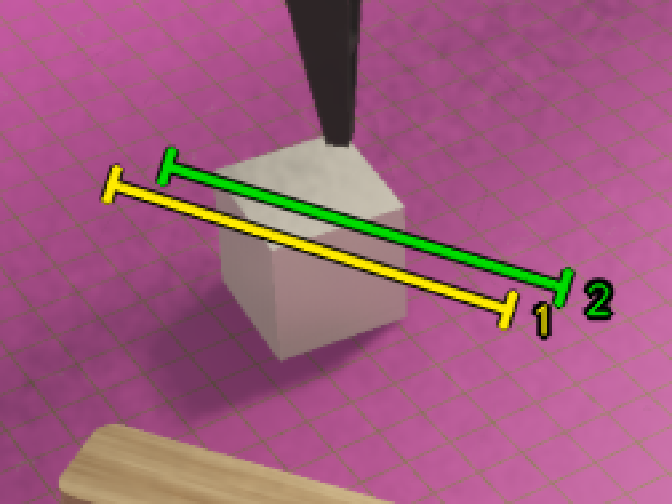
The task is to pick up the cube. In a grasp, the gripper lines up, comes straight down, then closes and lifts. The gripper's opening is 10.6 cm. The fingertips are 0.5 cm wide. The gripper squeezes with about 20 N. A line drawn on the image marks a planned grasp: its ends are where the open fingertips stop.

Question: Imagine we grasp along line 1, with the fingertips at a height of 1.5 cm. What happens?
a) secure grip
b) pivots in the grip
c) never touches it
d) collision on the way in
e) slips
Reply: a
